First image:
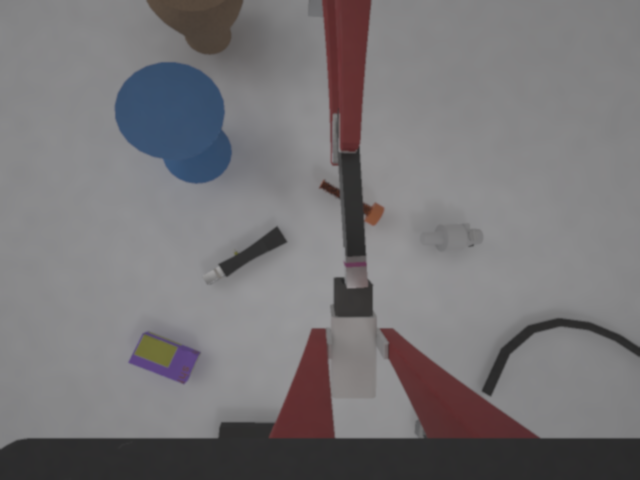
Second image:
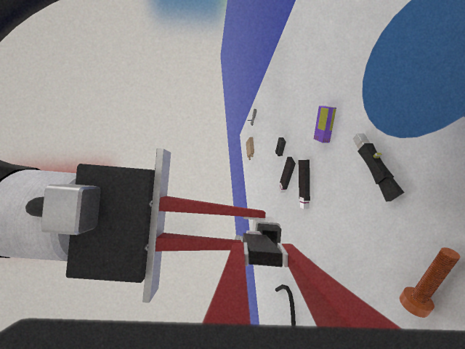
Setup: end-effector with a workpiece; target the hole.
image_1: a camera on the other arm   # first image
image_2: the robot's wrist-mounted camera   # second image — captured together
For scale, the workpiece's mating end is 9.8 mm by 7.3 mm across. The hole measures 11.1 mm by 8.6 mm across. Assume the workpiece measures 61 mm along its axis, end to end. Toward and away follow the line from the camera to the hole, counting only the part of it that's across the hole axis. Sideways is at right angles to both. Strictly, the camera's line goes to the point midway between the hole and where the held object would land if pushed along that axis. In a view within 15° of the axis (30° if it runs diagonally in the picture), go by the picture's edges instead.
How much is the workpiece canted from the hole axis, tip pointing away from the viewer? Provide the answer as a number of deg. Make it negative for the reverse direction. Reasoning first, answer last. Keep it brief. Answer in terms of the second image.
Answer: Tip at [252, 235]
50 mm back along its center line: [262, 252]
If it were straight, that would be at [259, 258]
The difference has a component of 3.8 px toward the viewer
At about 1.89 px/mm, that's 3.8 / 1.89 = 2.0 mm
Its back end leans asin(2.0 / 50) = 2° that way, so its tip points away from the viewer
Final answer: 2
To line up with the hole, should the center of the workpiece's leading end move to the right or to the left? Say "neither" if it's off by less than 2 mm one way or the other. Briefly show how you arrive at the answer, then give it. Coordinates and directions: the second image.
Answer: Tip at [252, 235], hole at [269, 236]
Gap along the axis ≈ 0.8 mm
Pushed straight in, it lands at [252, 235]
Its miss has a component of 15.2 px to the left
Scale that way ≈ 1.31 px/mm
Offset = 15.2 / 1.31 = 11.6 mm
Final answer: right
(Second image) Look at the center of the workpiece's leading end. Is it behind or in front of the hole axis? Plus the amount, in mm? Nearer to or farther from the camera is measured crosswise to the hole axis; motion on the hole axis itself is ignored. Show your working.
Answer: The second image: tip at [252, 235], hole at [269, 236]
The first image: tip at [356, 285], hole at [352, 280]
Let g be the gap along the axis, d the offset away from the second image's camera, and s the offset to the right in the second image
s ≈ -11.6 mm
In the second image it looks -7.0 mm out along the axis: 0.28 g + 0.95 d + 0.11 s = -7.0
In the first image it looks -1.6 mm out along the axis: 0.98 g + 0.1 d + 0.15 s = -1.6
Solving: g = 0.8 mm, d = -6.3 mm
Final answer: 6.3 mm in front
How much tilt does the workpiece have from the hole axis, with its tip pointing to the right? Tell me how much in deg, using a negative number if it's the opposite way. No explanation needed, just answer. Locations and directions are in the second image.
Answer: -3
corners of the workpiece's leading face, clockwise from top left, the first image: [345, 283], [363, 282], [367, 287], [347, 288]
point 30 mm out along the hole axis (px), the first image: [352, 207]
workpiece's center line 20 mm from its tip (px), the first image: [352, 230]
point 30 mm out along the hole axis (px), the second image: [276, 248]
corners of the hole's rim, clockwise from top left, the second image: [262, 230], [277, 231], [276, 243], [261, 241]
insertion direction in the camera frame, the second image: [0.02, 0.03, 1.00]
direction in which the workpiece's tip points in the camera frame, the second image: [-0.02, 0.09, 1.00]
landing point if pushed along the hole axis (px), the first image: [356, 287]
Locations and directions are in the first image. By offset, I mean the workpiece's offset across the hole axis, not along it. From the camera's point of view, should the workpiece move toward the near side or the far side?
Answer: Toward the far side.
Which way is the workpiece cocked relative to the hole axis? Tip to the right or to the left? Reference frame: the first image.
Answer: right
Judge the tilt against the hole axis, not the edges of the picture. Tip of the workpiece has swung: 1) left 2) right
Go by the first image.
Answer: 2
